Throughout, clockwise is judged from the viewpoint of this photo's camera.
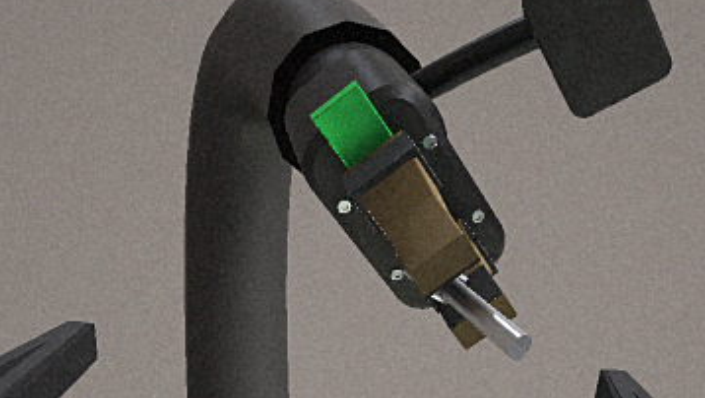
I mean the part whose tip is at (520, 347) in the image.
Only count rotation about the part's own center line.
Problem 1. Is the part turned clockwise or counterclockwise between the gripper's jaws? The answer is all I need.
Counterclockwise

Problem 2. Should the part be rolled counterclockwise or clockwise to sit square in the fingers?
Clockwise

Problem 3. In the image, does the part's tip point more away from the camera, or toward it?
Toward
